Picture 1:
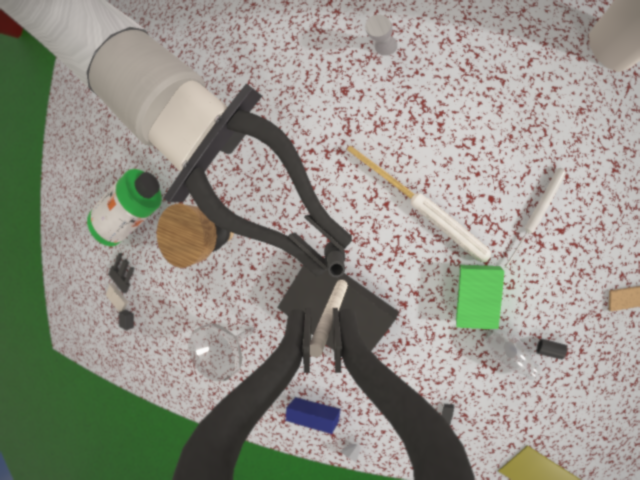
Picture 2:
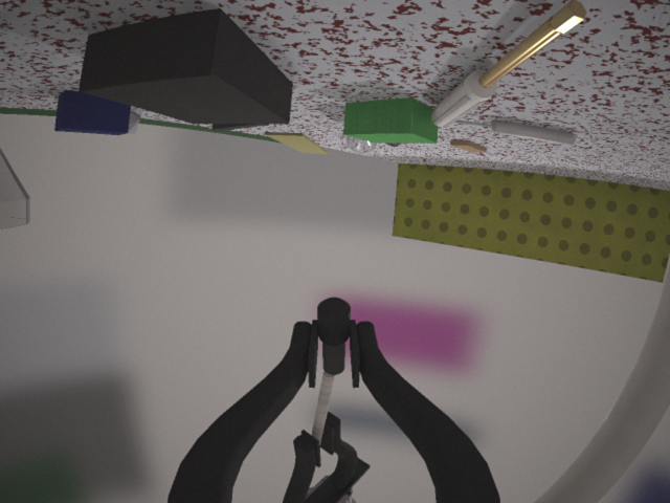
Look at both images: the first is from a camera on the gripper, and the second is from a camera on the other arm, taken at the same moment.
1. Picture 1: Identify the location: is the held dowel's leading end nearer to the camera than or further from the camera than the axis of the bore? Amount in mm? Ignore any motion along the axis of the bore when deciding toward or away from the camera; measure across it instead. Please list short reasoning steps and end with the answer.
Picture 1: leading end at (341, 285), bore at (336, 269)
Picture 2: leading end at (329, 373), bore at (333, 367)
Let g be the gap along the axis, d the offset away from picture 1's camera, and s the offset to the right in picture 1
s ≈ 1.5 mm
In picture 1 it looks 7.8 mm out along the axis: 0.36 g + 0.93 d - 0.01 s = 7.8
In picture 2 it looks 2.8 mm out along the axis: 0.65 g - 0.56 d - 0.51 s = 2.8
Solving: g = 9.5 mm, d = 4.7 mm
=> 4.7 mm further

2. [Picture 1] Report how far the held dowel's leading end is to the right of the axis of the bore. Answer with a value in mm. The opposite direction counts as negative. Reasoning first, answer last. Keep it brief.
Leading end at (341, 285), bore at (336, 269)
Gap along the axis ≈ 9.6 mm
Pushed straight in, it lands at (340, 277)
Its miss has a component of 3.0 px to the right
Scale that way ≈ 1.96 px/mm
Offset = 3.0 / 1.96 = 1.5 mm
=> 1.5

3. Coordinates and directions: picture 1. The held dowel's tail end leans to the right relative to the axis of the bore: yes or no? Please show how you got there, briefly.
Leading end at (341, 285)
50 mm back along its center line: (319, 340)
If it were straight, that would be at (349, 339)
The difference has a component of 30.4 px to the left
At about 2.77 px/mm, that's 30.4 / 2.77 = 11.0 mm
Its tail end leans asin(11.0 / 50) = 13° that way, so its leading end points to the right
=> no

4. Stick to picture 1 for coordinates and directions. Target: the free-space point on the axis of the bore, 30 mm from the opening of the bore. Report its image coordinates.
(339, 294)

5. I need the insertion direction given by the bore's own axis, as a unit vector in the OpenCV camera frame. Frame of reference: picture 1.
[0.00, -0.25, 0.97]

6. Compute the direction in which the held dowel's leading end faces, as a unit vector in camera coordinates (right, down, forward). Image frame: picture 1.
[0.22, -0.26, 0.94]

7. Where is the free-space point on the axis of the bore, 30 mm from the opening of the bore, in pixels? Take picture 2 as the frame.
(333, 408)

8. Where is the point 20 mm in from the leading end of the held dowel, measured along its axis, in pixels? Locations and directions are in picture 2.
(323, 404)

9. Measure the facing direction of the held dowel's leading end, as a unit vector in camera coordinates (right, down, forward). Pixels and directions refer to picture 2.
[0.15, -0.92, -0.35]

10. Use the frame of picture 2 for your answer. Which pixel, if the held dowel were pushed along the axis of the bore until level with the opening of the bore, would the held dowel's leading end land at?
(329, 359)

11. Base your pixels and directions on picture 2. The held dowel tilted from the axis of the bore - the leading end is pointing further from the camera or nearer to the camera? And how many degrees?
9° further

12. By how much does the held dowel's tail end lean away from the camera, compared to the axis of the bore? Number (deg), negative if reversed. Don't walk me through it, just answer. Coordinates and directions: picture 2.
-9
